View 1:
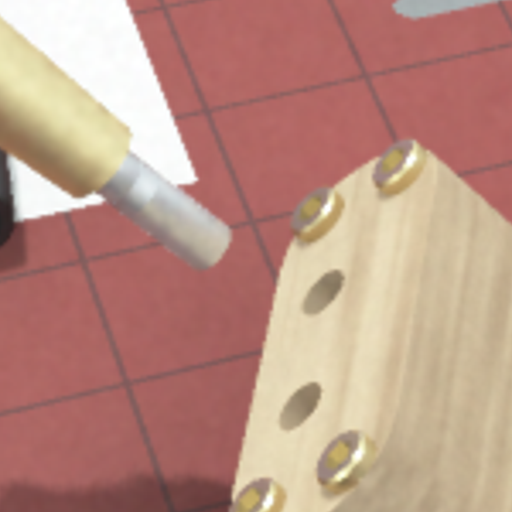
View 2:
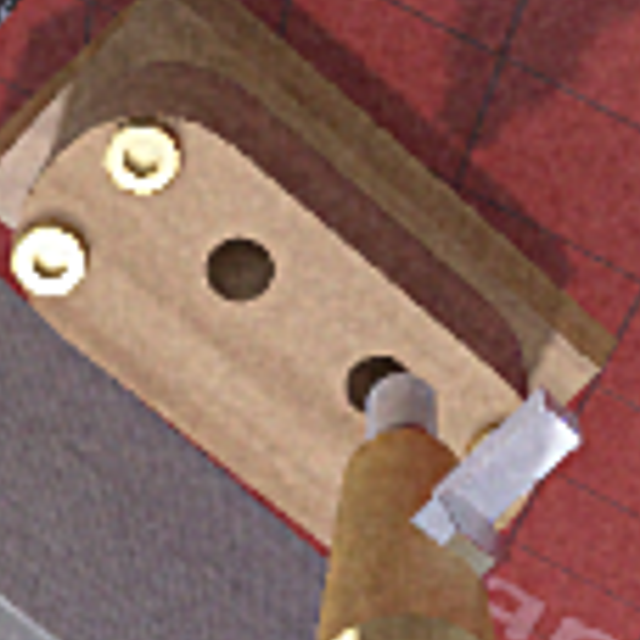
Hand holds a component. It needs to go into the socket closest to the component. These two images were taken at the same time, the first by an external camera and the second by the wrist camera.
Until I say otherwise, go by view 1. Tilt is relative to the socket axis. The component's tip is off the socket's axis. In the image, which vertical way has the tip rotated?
Up

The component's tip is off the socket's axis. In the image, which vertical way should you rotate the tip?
Down

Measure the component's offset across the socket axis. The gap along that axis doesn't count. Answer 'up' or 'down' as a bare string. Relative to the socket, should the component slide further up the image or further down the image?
up

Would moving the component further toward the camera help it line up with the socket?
Yes

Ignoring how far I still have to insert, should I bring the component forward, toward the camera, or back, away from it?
I should bring it forward.
